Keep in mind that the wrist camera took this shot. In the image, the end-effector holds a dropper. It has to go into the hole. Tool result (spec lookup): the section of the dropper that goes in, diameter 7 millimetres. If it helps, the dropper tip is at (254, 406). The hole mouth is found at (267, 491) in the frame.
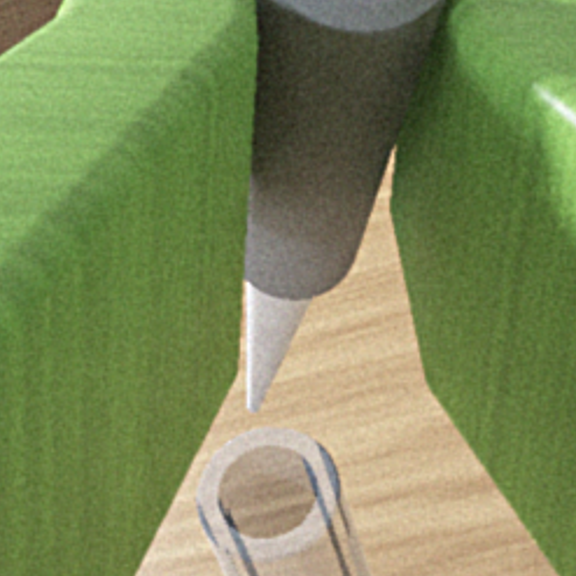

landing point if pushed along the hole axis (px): (283, 483)
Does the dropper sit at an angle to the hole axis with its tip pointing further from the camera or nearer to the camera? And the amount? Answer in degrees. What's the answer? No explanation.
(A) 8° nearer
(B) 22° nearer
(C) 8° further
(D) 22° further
D
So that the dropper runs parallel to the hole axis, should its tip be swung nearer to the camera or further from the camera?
nearer
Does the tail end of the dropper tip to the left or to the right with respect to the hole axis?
right
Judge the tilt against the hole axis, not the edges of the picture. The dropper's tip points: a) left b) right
a
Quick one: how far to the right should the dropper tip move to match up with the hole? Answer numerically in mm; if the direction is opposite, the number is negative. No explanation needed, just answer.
-2.1
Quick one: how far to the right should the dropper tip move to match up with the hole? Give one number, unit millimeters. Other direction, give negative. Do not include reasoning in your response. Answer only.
-2.1
